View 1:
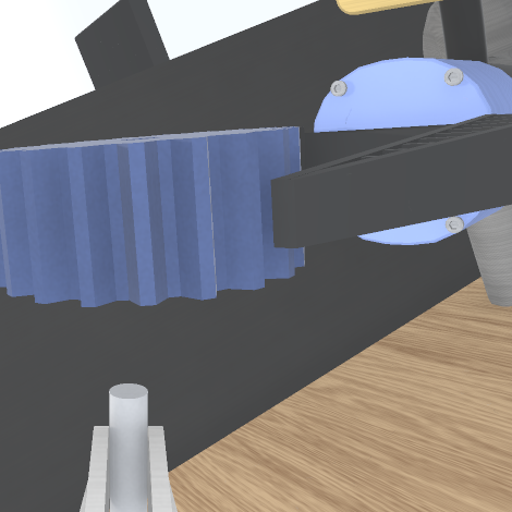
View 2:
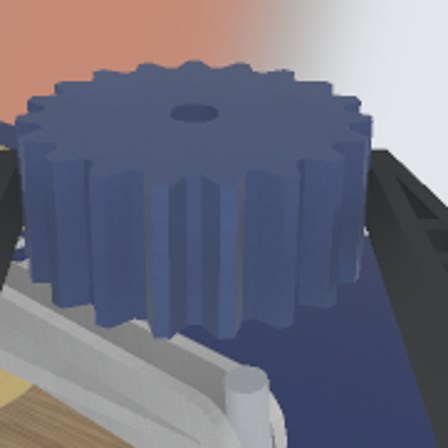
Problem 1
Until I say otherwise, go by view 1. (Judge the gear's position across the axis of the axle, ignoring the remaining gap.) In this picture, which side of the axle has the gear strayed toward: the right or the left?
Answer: It has strayed toward the right.
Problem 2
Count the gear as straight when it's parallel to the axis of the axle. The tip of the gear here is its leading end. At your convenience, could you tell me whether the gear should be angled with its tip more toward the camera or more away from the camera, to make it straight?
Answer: Away
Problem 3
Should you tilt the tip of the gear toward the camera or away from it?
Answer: away
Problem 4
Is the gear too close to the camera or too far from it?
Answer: Too close
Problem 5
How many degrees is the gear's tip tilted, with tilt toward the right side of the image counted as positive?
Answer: 5°
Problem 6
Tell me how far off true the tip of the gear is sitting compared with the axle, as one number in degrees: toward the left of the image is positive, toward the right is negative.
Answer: -5°
